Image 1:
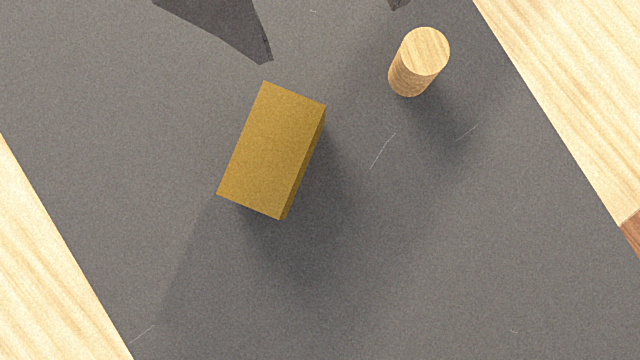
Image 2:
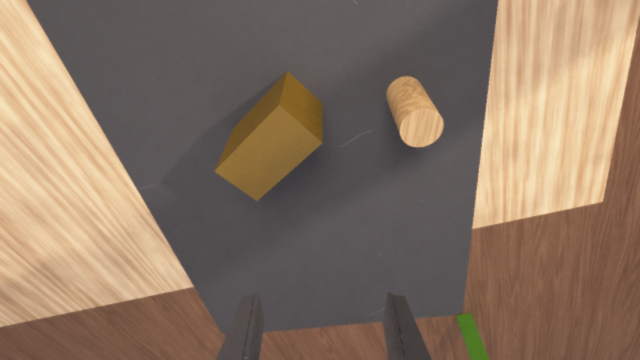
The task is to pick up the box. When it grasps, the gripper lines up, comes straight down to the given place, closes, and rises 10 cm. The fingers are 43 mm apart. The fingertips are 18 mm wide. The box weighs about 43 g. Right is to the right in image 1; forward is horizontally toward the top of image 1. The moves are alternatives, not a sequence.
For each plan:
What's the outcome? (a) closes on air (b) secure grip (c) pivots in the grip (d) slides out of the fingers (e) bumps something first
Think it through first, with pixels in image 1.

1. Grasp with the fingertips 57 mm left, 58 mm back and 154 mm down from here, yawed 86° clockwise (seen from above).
Open fingertips: [211, 165] and [243, 229]
Their height above the table: 41 mm
Way in: clear.
The fingers overlap it by 24 mm from their tips.
They meet a corner or a slope.
That's too steep for friction to hold.
Answer: d

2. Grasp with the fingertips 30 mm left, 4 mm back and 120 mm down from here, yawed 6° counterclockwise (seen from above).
Open fingertips: [232, 115] and [300, 77]
Their height above the table: 75 mm
Way in: clear.
Between the pads: nothing. They close 10 mm short of it.
Answer: a
